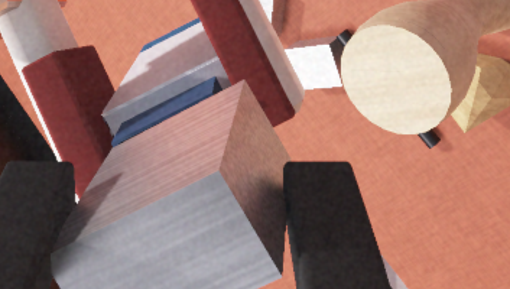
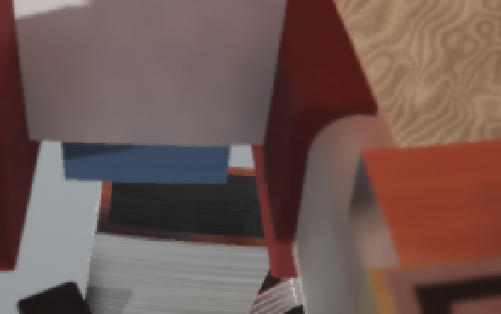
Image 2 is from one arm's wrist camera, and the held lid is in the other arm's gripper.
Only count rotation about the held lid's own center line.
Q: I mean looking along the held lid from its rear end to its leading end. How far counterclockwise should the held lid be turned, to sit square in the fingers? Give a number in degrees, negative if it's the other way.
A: -30

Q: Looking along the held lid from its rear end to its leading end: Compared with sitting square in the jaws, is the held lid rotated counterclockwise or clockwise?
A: counterclockwise
